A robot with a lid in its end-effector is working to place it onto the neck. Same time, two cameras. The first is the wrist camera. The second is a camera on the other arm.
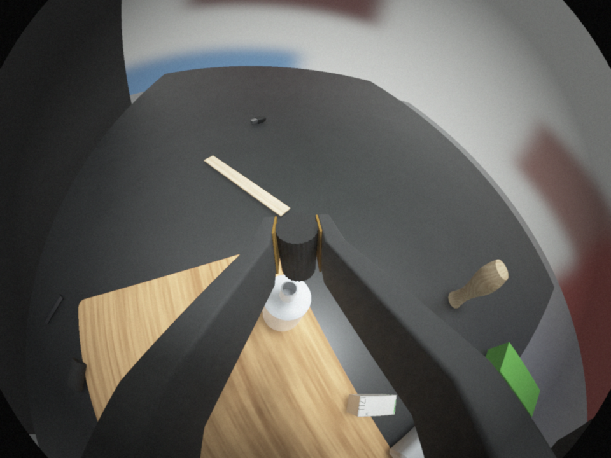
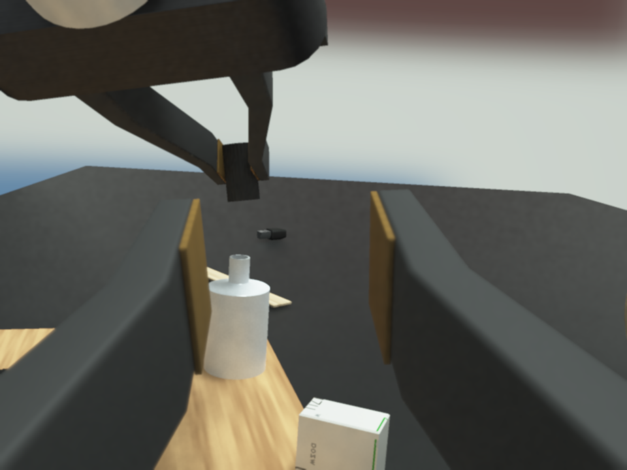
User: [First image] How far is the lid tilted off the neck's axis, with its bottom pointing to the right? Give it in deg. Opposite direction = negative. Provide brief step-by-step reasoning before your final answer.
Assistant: Bottom at (298, 267)
20 mm back along its center line: (297, 240)
If it were straight, that would be at (306, 244)
The difference has a component of 9.8 px to the left
At about 2.54 px/mm, that's 9.8 / 2.54 = 3.9 mm
Its top leans asin(3.9 / 20) = 11° that way, so its bottom points to the right
Answer: 11
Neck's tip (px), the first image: (289, 288)
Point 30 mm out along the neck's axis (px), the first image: (297, 265)
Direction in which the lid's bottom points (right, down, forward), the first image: [0.00, 0.67, 0.74]
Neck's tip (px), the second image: (239, 256)
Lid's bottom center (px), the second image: (243, 200)
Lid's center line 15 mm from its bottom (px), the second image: (240, 170)
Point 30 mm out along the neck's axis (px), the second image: (242, 197)
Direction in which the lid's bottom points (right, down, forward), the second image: [0.09, 0.99, 0.08]
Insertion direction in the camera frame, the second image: [-0.07, 0.98, 0.19]
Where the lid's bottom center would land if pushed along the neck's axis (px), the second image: (241, 257)
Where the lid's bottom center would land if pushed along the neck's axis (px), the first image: (291, 288)
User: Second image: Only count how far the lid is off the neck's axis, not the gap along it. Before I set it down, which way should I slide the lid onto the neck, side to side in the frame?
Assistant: Left
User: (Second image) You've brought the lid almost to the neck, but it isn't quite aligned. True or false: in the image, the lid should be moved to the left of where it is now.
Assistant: True
